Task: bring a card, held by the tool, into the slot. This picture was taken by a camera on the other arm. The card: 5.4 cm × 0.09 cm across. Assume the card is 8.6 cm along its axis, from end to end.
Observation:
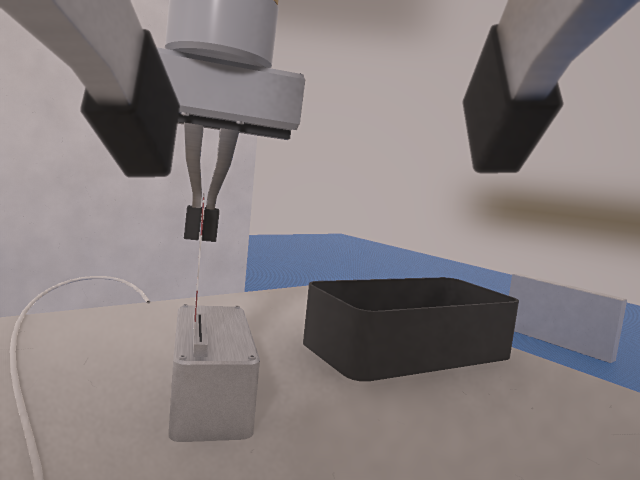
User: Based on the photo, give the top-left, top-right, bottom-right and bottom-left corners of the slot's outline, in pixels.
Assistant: [198, 314], [200, 314], [202, 341], [199, 341]
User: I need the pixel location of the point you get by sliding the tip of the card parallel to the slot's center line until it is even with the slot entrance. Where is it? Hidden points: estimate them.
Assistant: [194, 323]
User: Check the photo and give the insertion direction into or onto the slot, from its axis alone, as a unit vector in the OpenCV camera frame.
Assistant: [-0.10, 0.99, 0.13]
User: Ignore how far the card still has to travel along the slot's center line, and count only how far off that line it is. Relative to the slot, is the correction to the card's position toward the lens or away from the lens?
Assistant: Toward the lens
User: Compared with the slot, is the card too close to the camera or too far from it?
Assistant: Too far
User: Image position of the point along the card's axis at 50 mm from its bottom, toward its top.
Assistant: [199, 249]
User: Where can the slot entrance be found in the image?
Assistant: [200, 327]
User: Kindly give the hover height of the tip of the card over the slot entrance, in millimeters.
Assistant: 2 mm
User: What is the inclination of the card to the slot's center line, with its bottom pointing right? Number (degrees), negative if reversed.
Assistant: 0
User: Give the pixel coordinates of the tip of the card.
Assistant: [194, 321]
